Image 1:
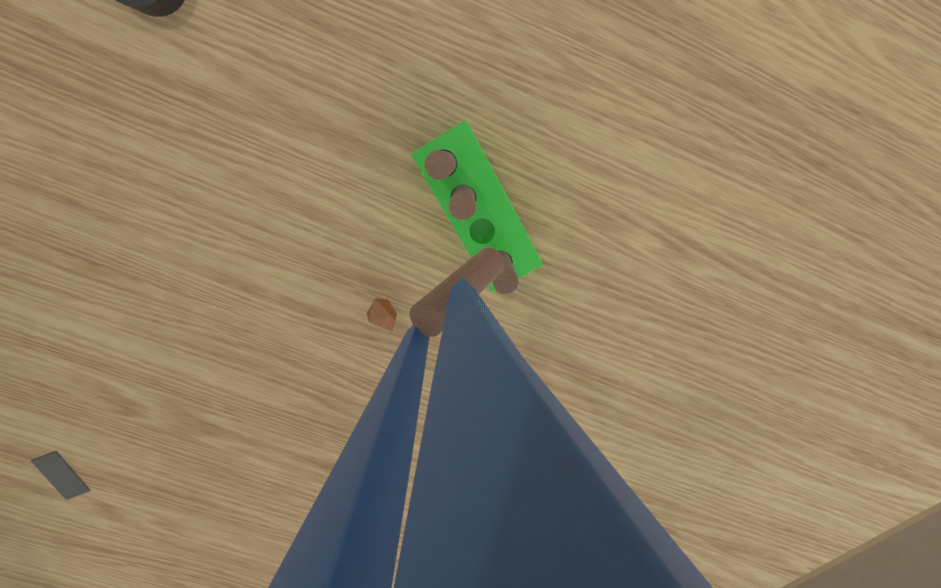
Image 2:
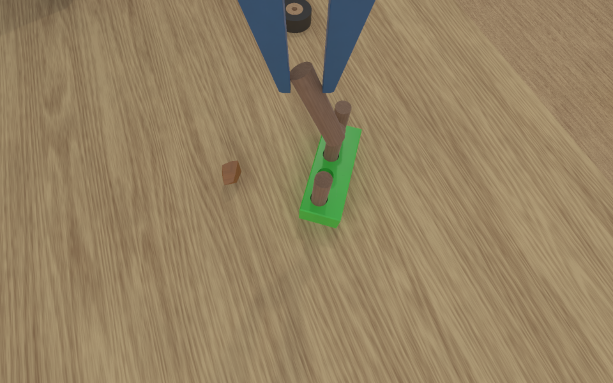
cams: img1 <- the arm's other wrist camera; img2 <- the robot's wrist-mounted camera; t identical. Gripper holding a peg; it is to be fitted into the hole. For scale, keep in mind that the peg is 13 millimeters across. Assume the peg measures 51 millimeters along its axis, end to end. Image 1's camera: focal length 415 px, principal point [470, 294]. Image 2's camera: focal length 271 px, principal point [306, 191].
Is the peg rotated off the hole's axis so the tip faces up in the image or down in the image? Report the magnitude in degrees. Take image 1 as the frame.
10° up
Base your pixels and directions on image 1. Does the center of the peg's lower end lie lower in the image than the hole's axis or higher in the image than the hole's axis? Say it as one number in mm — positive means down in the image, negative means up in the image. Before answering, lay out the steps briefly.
Tip at [490, 261], hole at [482, 231]
Gap along the axis ≈ 63.7 mm
Pushed straight in, it lands at [485, 234]
Its miss has a component of 3.5 px down in the image
Scale that way ≈ 1.74 px/mm
Offset = 3.5 / 1.74 = 2.0 mm
Final answer: +2.0
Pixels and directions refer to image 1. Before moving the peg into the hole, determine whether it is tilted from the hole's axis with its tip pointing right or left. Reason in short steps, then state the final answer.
Tip at [490, 261]
50 mm back along its center line: [427, 318]
If it were straight, that would be at [498, 300]
The difference has a component of 71.0 px left
At about 3.08 px/mm, that's 71.0 / 3.08 = 23.1 mm
Its back end leans asin(23.1 / 50) = 28° that way, so its tip points right
Final answer: Right
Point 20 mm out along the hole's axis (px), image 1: [483, 237]
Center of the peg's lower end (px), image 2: [335, 138]
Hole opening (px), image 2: [325, 175]
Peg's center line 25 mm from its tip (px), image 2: [320, 109]
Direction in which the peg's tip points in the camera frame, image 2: [0.42, 0.50, 0.76]
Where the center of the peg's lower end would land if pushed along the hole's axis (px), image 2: [325, 178]
